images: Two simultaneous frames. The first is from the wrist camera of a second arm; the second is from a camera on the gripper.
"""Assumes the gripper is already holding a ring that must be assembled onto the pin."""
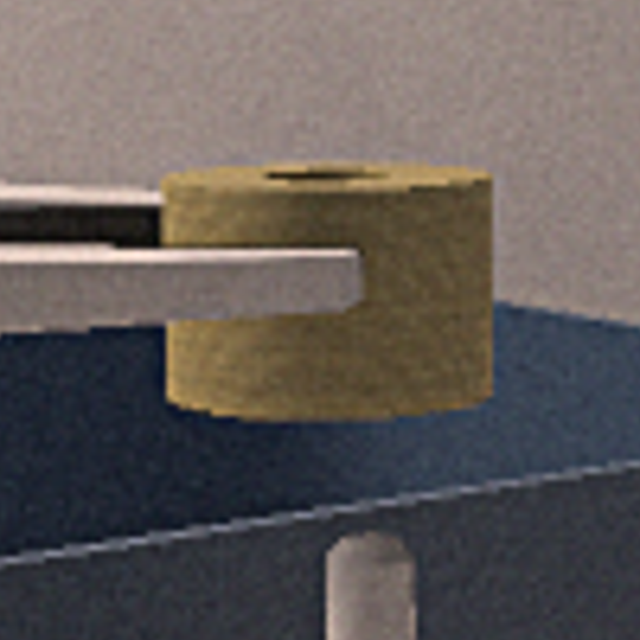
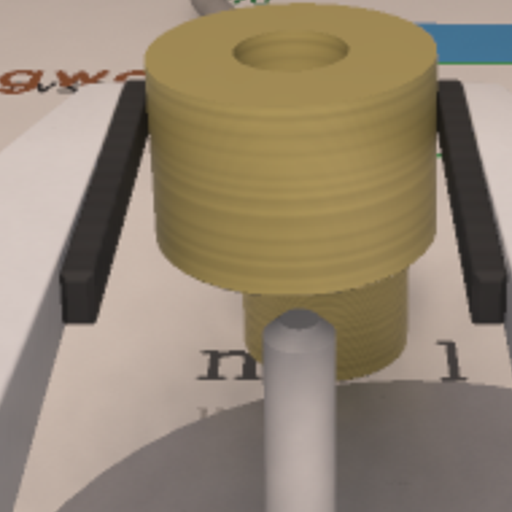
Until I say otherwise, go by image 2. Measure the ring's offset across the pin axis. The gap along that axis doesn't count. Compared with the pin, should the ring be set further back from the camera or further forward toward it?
Further back
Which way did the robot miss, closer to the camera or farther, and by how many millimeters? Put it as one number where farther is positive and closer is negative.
-3 mm
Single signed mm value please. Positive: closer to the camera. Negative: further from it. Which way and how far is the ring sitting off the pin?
3
